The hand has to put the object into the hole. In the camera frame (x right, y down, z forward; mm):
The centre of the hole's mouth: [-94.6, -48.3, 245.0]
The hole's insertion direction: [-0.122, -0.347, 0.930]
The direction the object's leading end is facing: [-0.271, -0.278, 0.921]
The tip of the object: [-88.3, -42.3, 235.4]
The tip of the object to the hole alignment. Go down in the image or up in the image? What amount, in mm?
2 mm up
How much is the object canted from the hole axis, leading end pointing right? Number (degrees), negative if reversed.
-9
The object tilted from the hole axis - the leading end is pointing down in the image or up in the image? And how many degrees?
4° down
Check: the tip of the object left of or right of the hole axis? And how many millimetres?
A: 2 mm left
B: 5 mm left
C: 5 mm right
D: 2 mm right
C
